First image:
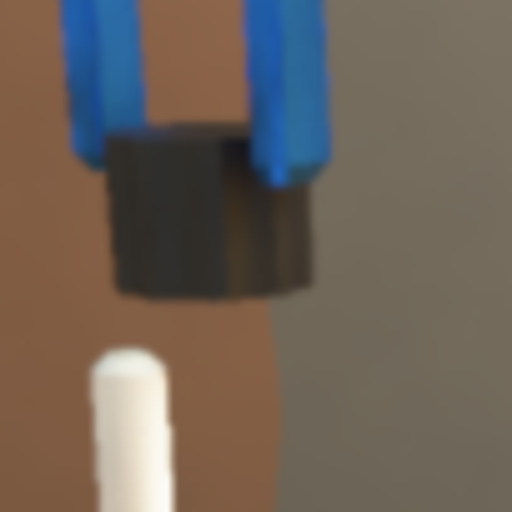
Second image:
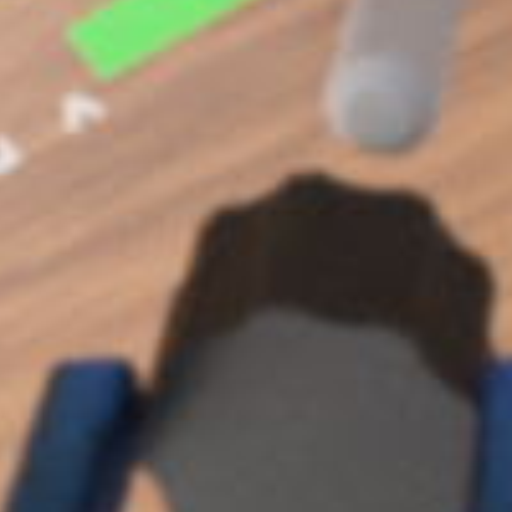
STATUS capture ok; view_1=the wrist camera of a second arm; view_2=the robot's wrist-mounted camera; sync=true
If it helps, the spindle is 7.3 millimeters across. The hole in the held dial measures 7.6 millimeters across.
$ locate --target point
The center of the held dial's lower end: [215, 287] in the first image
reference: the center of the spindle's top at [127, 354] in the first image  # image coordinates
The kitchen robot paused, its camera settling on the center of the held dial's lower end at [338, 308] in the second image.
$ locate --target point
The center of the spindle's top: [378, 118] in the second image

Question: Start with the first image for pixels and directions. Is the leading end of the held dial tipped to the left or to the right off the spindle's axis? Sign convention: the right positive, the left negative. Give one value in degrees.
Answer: 1.3
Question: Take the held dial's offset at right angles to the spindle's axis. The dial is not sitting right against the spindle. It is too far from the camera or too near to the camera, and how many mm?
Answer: Too far from the camera, by 5.8 mm.
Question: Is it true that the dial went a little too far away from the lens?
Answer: Yes
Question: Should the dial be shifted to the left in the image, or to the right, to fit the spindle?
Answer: It should be shifted to the left.
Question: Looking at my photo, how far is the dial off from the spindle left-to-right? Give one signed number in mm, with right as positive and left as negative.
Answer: +9.4 mm
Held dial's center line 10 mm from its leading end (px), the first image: [208, 189]
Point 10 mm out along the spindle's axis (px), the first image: [121, 255]
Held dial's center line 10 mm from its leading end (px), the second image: [320, 398]
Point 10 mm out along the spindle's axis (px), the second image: [356, 200]
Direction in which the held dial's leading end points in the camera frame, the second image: [0.00, -0.55, 0.83]
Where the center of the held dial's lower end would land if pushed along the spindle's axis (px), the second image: [350, 261]
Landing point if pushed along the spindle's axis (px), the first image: [217, 341]
